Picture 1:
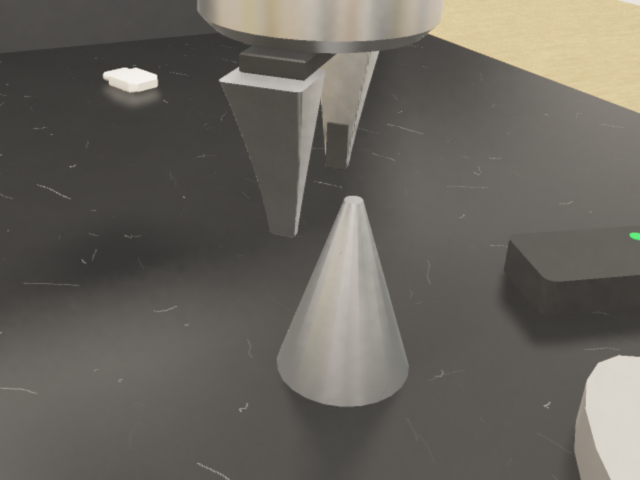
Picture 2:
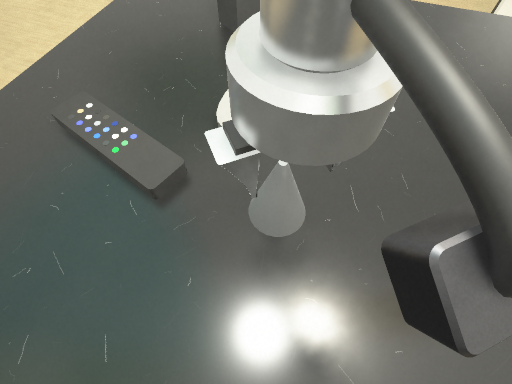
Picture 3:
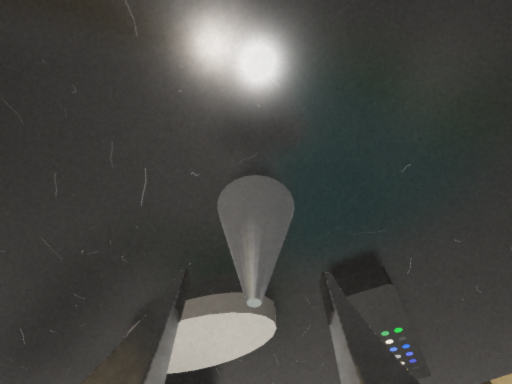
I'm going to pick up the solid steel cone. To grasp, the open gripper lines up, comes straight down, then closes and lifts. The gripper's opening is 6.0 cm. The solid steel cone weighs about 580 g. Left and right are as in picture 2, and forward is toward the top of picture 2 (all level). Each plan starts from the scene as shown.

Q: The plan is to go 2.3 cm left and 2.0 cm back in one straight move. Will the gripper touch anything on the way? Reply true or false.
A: false

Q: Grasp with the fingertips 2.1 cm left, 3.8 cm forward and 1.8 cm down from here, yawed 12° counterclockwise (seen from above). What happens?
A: The fingers miss it, and close on air.

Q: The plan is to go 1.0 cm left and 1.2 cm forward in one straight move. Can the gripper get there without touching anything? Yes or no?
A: Yes

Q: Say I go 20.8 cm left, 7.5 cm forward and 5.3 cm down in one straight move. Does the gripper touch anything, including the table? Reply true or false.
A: true

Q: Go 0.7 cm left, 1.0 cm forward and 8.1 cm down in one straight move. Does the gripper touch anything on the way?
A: Yes.
